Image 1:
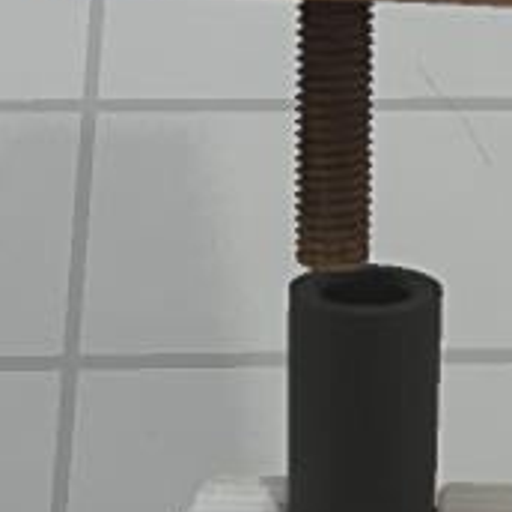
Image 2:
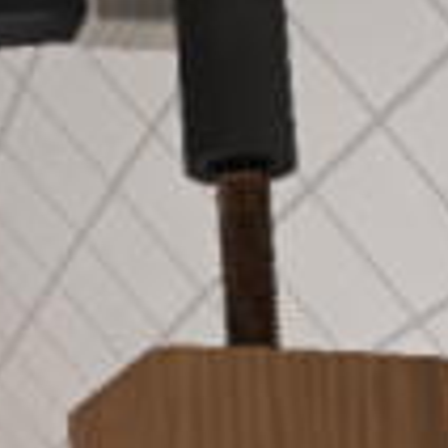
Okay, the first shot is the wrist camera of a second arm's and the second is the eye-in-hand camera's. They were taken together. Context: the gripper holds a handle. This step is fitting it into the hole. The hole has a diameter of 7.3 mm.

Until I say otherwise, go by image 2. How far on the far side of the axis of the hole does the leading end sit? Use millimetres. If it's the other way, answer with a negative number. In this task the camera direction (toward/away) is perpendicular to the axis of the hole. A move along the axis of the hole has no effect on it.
-2.7
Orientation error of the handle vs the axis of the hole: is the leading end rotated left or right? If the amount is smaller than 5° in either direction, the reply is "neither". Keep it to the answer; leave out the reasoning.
neither
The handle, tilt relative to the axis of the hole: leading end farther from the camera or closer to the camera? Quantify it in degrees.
0°
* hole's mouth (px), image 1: (365, 287)
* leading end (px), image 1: (332, 260)
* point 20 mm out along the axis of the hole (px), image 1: (370, 36)
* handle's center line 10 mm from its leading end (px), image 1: (334, 135)
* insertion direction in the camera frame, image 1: [-0.05, 0.95, 0.29]
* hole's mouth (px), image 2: (241, 168)
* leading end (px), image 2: (242, 181)
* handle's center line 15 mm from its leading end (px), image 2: (251, 314)
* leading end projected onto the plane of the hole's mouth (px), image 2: (241, 159)
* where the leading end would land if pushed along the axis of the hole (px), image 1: (332, 290)
